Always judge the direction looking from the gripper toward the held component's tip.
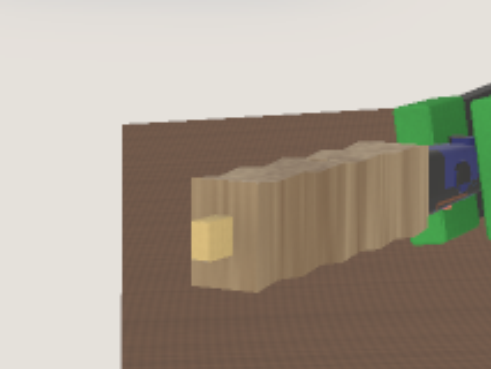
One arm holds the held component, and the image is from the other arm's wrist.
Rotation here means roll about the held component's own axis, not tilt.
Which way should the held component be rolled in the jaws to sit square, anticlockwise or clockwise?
clockwise
